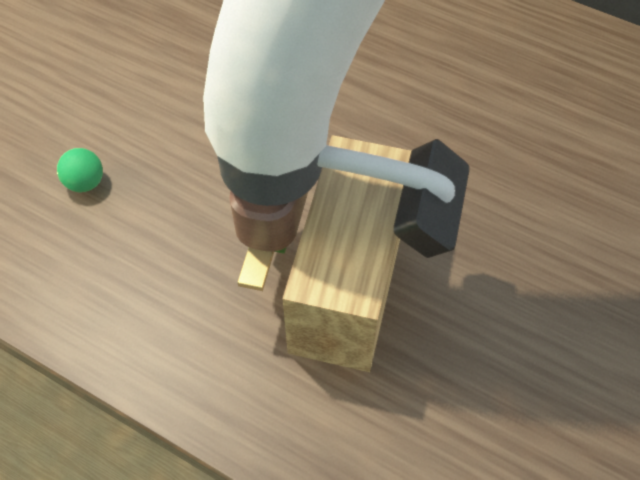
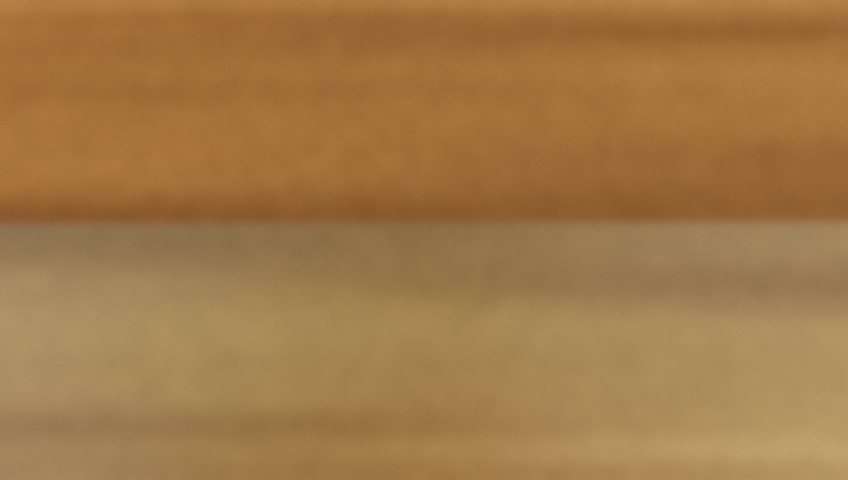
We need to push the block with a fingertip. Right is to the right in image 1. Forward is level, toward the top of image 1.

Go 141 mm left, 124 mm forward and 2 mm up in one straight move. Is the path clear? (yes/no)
yes
